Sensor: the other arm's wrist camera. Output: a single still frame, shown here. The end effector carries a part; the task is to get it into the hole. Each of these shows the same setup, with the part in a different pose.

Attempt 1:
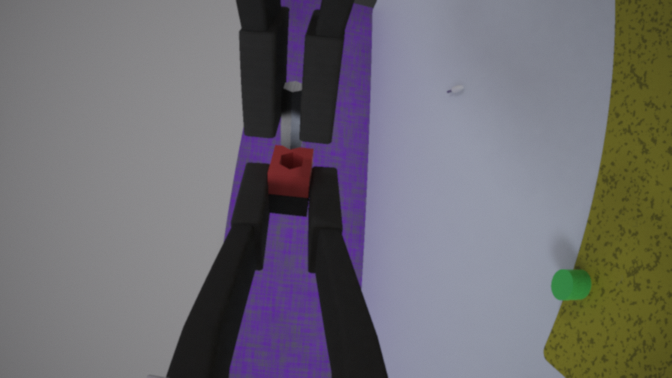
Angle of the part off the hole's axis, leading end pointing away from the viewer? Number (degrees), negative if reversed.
0

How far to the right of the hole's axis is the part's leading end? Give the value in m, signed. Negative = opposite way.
0.0000

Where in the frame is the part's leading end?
(291, 143)

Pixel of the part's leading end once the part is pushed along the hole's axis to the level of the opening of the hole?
(291, 160)

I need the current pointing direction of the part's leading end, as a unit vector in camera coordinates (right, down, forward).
[-0.10, 0.69, 0.71]

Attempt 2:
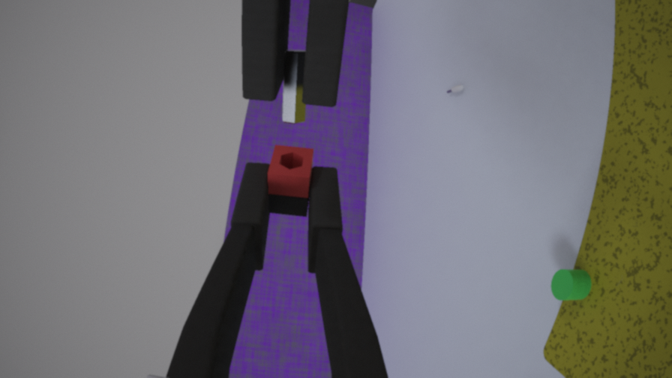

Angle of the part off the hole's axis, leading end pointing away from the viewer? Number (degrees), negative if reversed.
-20

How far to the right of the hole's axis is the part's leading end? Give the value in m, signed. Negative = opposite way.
0.0002

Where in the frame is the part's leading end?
(293, 121)

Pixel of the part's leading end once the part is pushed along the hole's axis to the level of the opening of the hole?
(291, 164)

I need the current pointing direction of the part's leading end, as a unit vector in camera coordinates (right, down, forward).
[-0.08, 0.90, 0.43]

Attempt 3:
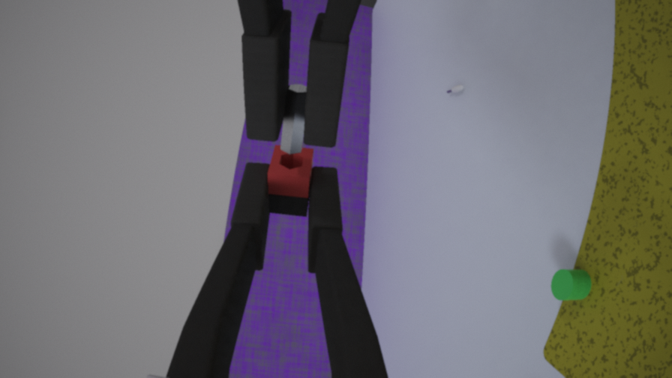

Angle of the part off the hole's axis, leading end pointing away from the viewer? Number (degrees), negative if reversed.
-8

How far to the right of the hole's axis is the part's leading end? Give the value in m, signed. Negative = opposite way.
-0.0002

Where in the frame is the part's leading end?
(291, 148)

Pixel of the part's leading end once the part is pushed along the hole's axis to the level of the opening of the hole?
(290, 163)

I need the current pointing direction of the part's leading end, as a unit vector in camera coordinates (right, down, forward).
[-0.17, 0.78, 0.60]

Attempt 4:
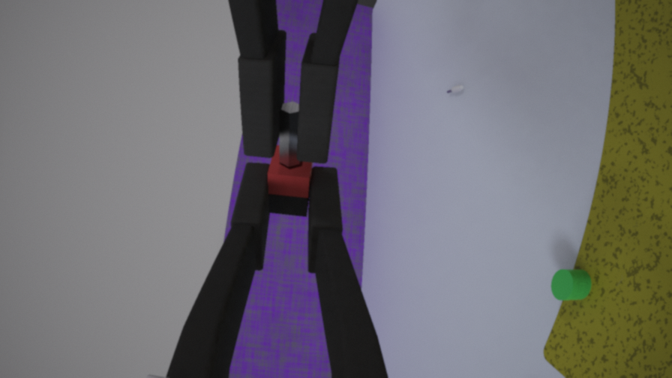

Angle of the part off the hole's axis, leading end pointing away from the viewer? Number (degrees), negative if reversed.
0

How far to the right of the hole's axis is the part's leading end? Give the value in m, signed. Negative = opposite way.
-0.0005

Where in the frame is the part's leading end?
(290, 160)

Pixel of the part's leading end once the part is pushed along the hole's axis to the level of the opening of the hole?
(290, 160)

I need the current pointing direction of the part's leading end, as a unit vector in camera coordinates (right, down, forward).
[-0.10, 0.69, 0.71]

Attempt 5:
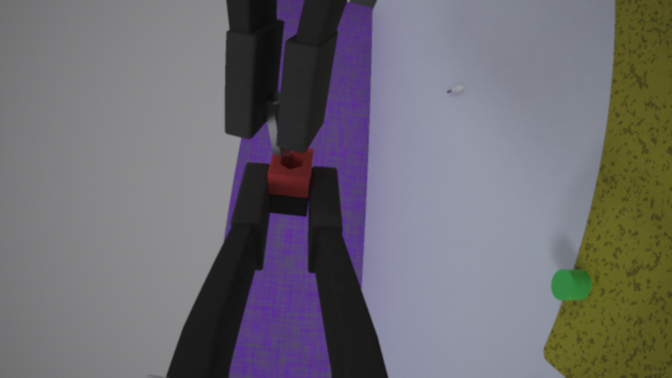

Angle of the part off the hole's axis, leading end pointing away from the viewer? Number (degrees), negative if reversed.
-1

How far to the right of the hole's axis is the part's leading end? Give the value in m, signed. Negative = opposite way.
-0.0030

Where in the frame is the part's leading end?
(283, 151)

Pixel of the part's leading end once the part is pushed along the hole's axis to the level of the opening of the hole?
(283, 157)

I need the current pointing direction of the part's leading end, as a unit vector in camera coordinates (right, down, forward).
[0.02, 0.70, 0.71]

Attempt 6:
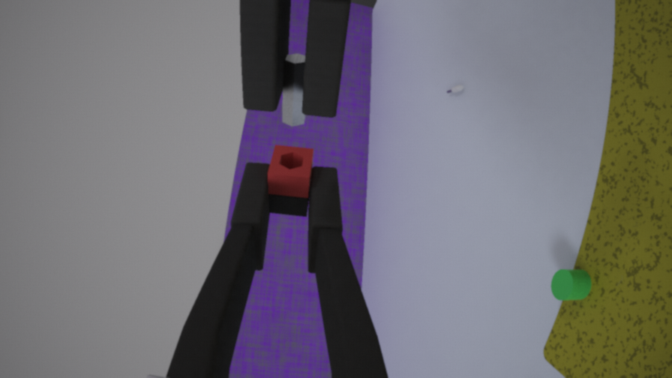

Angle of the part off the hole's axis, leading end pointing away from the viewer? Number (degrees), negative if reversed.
0

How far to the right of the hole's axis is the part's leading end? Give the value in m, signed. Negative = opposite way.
0.0004

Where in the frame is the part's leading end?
(293, 120)

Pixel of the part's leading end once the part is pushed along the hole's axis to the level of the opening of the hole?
(292, 160)

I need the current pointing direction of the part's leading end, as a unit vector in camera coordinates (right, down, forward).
[-0.10, 0.69, 0.71]

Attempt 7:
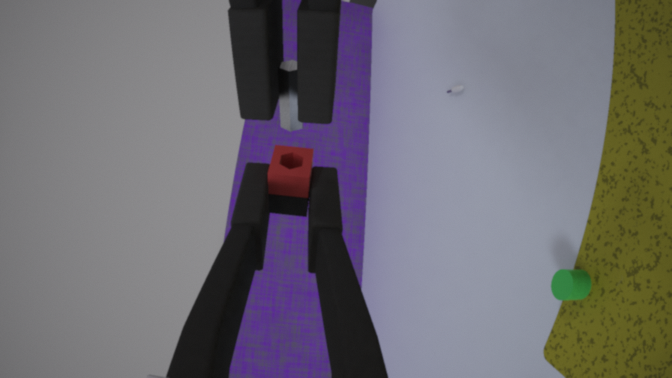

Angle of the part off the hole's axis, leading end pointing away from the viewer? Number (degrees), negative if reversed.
2

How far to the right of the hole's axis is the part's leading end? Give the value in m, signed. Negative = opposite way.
-0.0001

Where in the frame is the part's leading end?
(292, 125)

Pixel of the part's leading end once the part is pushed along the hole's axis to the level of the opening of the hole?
(291, 160)

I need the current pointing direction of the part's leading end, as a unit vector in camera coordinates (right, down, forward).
[-0.05, 0.66, 0.75]

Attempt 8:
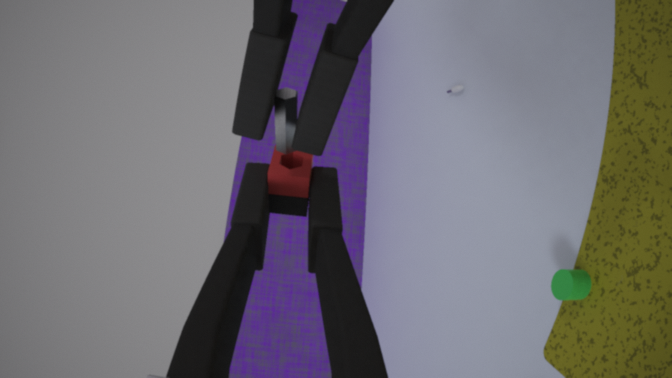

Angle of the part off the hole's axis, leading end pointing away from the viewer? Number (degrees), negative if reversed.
2

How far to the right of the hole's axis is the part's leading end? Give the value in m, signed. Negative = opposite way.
-0.0019

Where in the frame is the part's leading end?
(286, 147)

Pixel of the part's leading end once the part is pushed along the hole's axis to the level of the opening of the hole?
(286, 160)

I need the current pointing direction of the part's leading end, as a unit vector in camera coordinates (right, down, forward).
[-0.08, 0.67, 0.74]
